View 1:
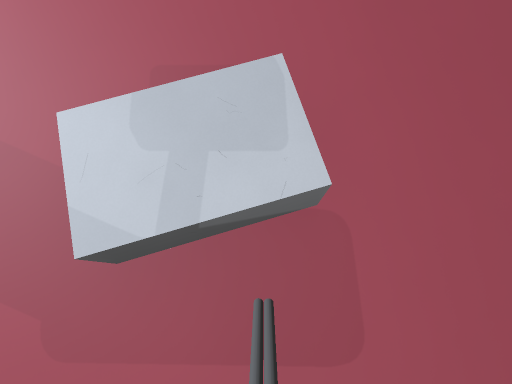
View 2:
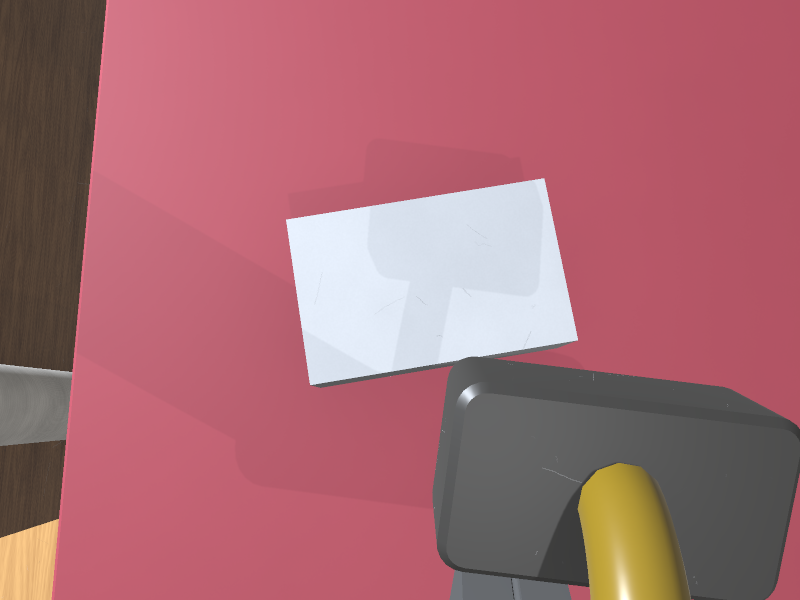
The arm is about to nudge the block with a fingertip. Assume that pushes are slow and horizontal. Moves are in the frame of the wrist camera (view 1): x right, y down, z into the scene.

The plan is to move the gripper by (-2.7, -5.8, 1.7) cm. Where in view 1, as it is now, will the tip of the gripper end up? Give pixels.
(199, 169)

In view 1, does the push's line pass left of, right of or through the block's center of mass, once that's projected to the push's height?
Through it

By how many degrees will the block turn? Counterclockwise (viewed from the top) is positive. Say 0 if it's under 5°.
0

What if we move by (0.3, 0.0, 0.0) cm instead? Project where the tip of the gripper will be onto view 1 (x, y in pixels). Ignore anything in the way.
(272, 323)

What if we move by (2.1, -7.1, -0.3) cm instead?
(322, 129)

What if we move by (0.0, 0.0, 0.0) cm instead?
(263, 322)

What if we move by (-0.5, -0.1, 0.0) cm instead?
(250, 321)
